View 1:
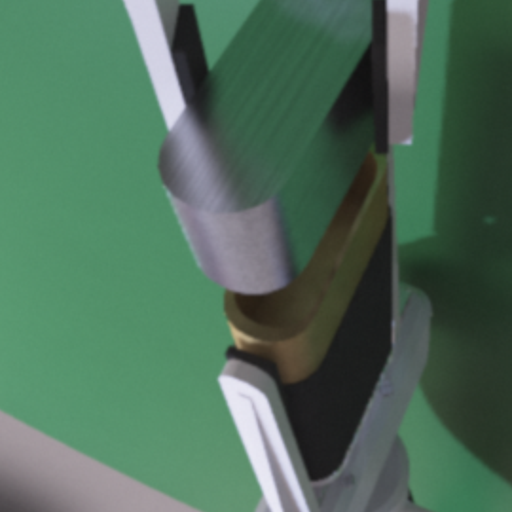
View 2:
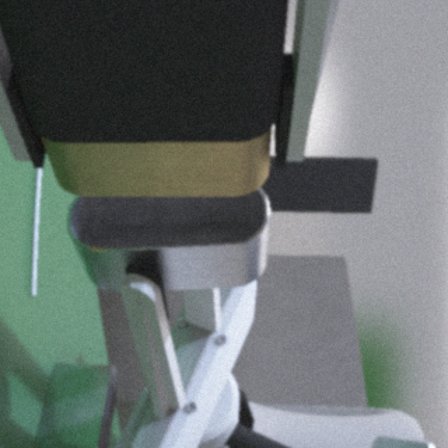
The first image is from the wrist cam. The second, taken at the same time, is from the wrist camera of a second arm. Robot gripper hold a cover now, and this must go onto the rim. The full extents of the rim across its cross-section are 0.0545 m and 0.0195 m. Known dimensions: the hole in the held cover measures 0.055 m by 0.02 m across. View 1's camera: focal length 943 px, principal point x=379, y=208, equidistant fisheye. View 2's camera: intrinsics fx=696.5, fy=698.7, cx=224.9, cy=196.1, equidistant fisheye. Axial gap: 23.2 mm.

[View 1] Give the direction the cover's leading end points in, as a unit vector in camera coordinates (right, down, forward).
[0.04, 0.52, 0.85]
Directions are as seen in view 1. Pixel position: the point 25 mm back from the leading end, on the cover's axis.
x=282, y=79
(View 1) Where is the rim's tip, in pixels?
x=307, y=227
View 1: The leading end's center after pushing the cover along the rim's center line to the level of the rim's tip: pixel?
x=308, y=227
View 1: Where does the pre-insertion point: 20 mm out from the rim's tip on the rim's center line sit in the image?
x=299, y=173
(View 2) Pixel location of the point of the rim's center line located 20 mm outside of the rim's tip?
x=166, y=206
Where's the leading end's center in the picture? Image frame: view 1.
x=298, y=163
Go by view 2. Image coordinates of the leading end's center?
x=166, y=212
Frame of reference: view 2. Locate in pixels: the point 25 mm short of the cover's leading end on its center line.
x=174, y=254
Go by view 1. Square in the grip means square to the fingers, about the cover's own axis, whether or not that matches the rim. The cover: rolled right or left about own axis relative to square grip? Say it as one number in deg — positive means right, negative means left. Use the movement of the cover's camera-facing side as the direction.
-25
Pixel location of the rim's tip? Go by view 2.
x=160, y=163
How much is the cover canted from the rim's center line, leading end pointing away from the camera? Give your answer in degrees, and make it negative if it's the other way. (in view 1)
1
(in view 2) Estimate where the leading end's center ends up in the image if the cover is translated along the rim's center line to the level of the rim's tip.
x=160, y=164
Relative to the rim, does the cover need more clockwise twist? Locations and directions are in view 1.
No.
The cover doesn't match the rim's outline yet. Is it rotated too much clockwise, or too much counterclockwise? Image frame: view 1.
It's rotated too much clockwise.
